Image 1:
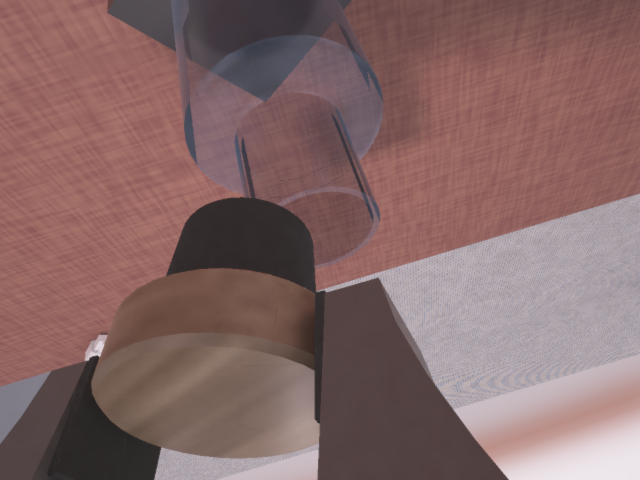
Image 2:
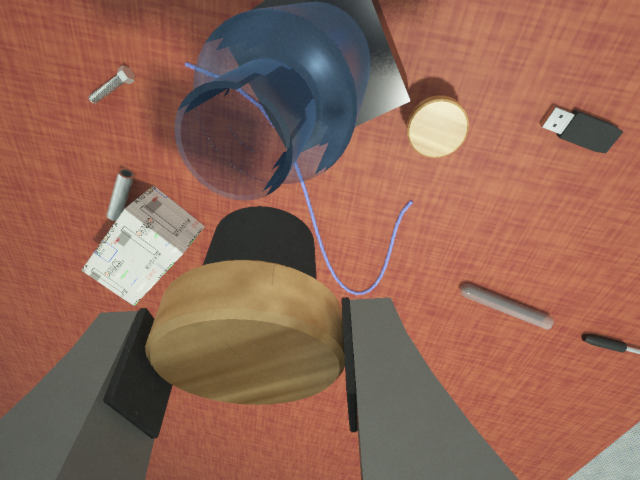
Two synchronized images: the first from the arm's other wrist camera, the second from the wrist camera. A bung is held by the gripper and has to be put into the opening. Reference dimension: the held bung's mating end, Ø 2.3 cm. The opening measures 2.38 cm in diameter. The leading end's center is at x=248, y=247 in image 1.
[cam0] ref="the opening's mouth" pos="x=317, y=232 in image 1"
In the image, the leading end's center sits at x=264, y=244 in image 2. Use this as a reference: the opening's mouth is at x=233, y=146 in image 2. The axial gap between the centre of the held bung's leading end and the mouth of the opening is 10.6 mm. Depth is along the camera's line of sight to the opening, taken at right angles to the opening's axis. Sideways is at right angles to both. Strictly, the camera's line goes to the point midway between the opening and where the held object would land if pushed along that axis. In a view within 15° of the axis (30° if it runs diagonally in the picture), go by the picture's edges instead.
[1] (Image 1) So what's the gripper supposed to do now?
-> Swing the bung's rear end 12° right and 9° farther from the camera, pivoting on its leading end. Move the bung 13 mm right and 15 mm farther from the camera. Then guide it straight in.
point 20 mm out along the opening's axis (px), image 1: x=342, y=317
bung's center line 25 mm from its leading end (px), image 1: x=228, y=387
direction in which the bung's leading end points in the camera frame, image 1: [0.00, -0.71, 0.70]
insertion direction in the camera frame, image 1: [-0.23, -0.78, 0.58]
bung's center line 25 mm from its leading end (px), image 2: x=249, y=350
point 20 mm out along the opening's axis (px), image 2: x=191, y=185
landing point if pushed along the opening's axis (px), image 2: x=277, y=219
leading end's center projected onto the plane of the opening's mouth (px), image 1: x=239, y=199
